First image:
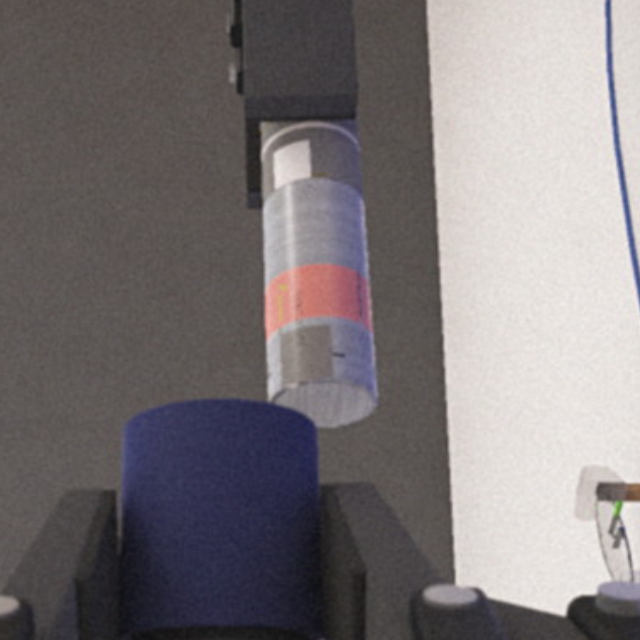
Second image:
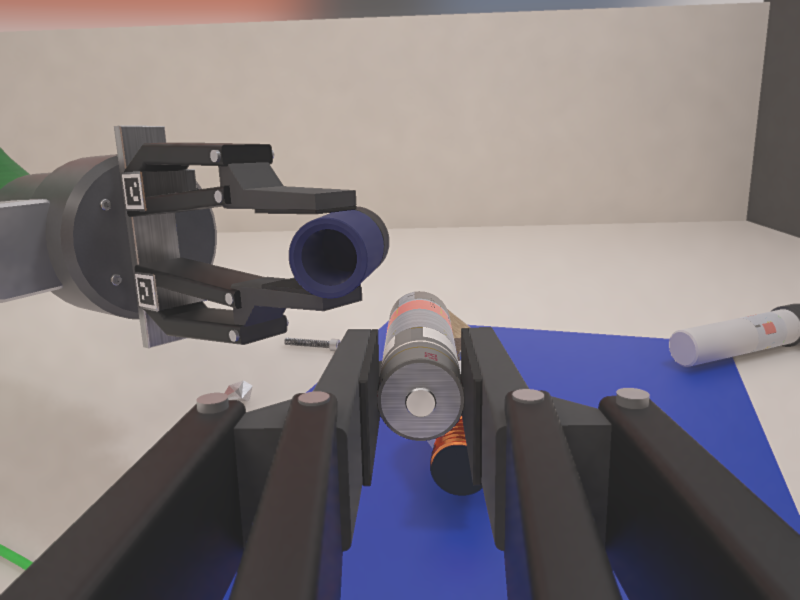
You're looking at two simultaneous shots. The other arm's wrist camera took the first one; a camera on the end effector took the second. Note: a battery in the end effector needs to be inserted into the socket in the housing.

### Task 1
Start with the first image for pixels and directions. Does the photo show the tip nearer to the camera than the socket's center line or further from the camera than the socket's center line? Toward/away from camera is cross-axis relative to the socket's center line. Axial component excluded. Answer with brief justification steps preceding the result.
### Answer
The first image: tip at (322, 406), socket at (219, 430)
The second image: tip at (419, 320), socket at (327, 258)
Let g be the gap along the axis, d the offset away from the first image's camera, and s the offset to the right in the first image
s ≈ 15.7 mm
In the first image it looks 3.9 mm out along the axis: 0.95 g - 0.31 d + 0.02 s = 3.9
In the second image it looks -13.3 mm out along the axis: 0.31 g - 0.8 d + 0.51 s = -13.3
Solving: g = 14.3 mm, d = 32.2 mm
=> Further
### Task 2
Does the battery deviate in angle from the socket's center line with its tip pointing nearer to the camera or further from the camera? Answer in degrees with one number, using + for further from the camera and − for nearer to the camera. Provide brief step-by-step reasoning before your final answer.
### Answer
Tip at (322, 406)
50 mm back along its center line: (311, 167)
If it were straight, that would be at (313, 145)
The difference has a component of 19.7 px further from the camera
At about 2.95 px/mm, that's 19.7 / 2.95 = 6.7 mm
Its back end leans asin(6.7 / 50) = 8° that way, so its tip points nearer to the camera
=> -8
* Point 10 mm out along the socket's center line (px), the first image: (219, 362)
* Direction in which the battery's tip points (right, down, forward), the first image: [0.00, 0.91, -0.42]
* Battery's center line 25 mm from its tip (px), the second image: (419, 344)
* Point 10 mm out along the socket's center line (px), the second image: (318, 264)
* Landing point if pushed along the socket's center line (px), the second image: (425, 309)
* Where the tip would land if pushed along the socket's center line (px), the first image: (325, 488)
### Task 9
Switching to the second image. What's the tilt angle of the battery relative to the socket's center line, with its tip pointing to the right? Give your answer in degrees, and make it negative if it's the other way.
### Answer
-8
